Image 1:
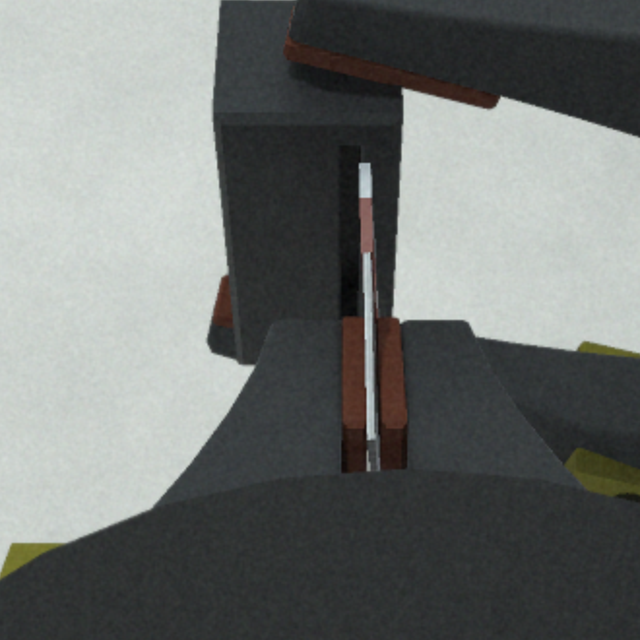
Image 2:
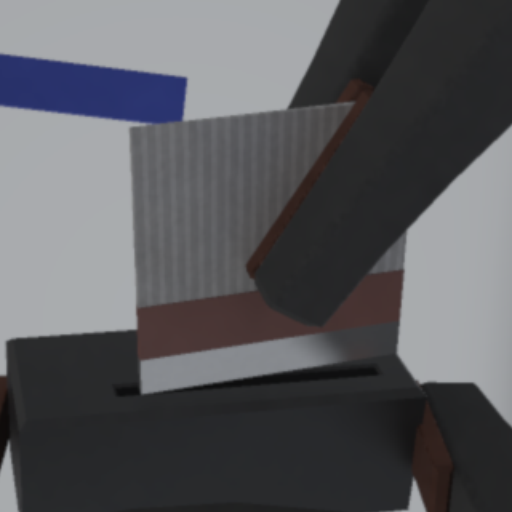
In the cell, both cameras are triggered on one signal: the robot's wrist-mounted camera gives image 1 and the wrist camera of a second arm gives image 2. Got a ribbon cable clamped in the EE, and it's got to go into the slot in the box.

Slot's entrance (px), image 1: (350, 239)
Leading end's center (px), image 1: (369, 246)
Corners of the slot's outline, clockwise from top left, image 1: (341, 147), (361, 147), (357, 318), (341, 318)
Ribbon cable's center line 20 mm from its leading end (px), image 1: (374, 425)
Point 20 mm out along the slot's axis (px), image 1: (351, 407)
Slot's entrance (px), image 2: (249, 379)
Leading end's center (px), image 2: (270, 370)
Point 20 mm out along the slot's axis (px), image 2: (263, 207)
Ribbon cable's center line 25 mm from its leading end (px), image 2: (276, 146)
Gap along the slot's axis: 2.2 mm
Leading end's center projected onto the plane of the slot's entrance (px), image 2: (269, 388)
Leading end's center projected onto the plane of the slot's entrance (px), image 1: (369, 229)
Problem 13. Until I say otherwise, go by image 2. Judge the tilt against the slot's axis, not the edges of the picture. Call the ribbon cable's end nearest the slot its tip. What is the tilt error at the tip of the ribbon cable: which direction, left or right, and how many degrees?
Right, 3°
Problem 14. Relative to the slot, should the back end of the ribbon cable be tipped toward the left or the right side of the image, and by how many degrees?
Toward the right side, 3 degrees
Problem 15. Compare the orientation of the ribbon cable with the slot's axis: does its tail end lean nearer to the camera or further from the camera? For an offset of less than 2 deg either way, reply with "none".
none
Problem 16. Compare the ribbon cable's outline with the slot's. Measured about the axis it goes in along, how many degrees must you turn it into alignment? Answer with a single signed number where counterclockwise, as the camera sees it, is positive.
-3 degrees
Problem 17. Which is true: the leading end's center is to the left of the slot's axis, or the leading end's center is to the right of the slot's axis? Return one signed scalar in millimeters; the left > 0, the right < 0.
-2.1
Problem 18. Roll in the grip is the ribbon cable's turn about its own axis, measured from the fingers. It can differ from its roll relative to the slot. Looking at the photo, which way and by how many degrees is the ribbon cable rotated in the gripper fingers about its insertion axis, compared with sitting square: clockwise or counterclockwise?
counterclockwise, 3°
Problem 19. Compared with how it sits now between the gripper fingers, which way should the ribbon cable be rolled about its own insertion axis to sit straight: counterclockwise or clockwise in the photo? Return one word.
clockwise
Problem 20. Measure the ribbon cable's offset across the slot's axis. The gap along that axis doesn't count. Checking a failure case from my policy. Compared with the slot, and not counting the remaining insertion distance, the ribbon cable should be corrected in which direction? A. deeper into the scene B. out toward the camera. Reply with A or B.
A
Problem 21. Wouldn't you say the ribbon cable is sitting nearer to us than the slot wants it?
Yes
